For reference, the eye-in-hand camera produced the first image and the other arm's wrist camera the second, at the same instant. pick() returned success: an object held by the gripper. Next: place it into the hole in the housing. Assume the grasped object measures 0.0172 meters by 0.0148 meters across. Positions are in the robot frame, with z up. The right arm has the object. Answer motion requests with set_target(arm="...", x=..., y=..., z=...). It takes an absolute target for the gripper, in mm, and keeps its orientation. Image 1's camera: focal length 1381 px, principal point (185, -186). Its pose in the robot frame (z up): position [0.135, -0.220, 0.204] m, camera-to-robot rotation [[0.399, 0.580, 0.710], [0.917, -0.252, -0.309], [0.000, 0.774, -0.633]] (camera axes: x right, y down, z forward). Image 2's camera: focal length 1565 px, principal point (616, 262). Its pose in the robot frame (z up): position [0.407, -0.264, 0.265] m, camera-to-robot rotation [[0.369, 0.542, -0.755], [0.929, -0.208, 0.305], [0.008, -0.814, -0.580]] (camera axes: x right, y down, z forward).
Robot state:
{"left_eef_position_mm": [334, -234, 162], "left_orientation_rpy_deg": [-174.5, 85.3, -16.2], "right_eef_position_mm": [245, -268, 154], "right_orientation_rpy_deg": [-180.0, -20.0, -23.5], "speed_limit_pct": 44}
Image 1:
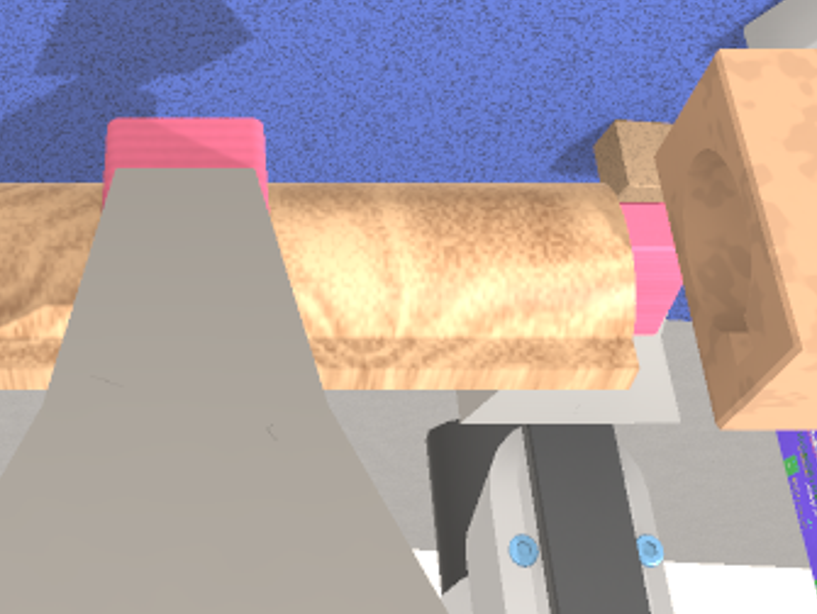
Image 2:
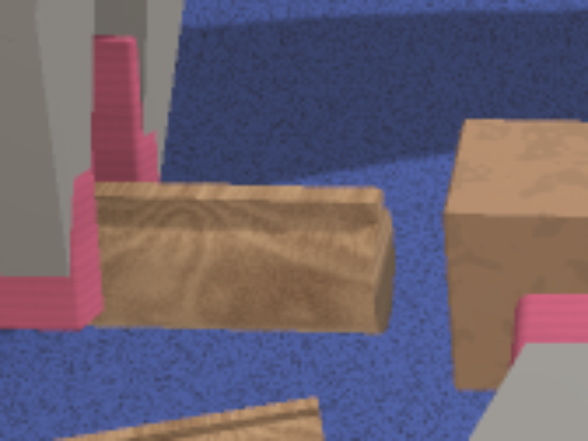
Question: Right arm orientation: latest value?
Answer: [-180.0, -20.0, -23.5]
